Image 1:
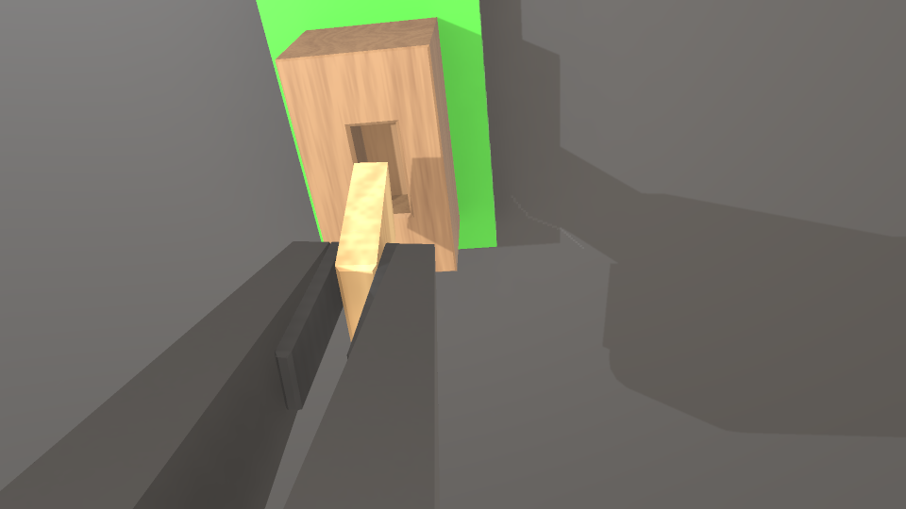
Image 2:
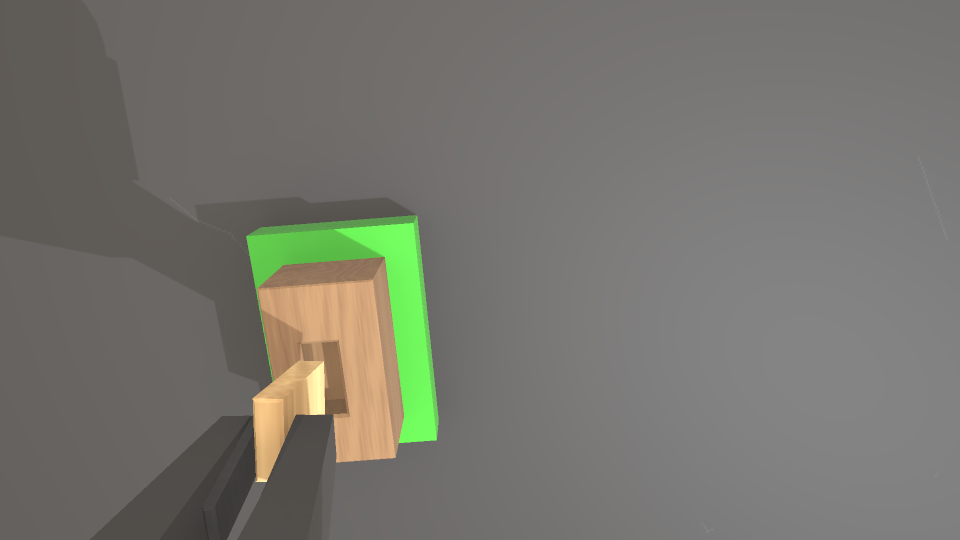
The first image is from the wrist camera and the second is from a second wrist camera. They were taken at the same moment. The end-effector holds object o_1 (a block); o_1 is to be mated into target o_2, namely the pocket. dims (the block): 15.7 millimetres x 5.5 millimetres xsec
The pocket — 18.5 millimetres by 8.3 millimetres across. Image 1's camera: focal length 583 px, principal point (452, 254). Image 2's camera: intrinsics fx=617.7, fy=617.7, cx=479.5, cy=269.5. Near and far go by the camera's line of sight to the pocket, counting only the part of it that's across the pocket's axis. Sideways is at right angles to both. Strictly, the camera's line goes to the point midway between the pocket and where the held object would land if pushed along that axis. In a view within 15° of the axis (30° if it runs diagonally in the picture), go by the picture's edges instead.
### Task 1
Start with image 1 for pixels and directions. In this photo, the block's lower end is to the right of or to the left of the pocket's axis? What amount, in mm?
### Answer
Right, 0.6 mm

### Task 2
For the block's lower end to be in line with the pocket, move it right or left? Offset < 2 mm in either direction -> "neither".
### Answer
neither

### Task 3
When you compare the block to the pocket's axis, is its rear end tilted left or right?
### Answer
Right

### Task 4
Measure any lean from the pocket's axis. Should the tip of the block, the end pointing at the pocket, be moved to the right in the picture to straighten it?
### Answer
Yes

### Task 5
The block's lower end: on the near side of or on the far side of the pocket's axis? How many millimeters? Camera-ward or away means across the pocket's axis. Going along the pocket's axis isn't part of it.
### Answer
Far side, 0.6 mm

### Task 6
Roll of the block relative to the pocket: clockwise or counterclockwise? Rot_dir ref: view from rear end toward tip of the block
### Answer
Clockwise

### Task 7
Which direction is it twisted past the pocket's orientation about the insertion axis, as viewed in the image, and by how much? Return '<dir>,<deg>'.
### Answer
clockwise,5

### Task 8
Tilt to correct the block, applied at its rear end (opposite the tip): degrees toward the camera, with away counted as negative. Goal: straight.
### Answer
6°

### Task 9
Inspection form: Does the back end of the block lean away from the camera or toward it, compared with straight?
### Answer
The back end leans 6° away from the camera.
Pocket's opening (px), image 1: (381, 173)
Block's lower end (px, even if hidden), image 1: (376, 198)
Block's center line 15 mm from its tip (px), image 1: (369, 256)
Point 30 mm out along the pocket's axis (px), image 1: (351, 265)
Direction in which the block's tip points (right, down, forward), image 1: [-0.02, -0.67, 0.74]
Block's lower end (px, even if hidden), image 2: (313, 394)
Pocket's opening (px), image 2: (323, 380)
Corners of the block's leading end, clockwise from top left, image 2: (302, 362), (322, 363), (323, 426), (304, 426)
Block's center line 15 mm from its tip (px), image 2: (289, 419)
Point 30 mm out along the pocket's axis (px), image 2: (287, 450)
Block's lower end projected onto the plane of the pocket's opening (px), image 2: (322, 377)
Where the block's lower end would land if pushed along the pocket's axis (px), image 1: (383, 176)

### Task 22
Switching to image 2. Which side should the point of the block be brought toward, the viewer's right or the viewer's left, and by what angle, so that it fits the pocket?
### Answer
The viewer's left, 7°

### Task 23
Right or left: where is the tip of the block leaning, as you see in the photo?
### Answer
right

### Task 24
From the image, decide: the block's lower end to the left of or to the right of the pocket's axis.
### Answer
Left
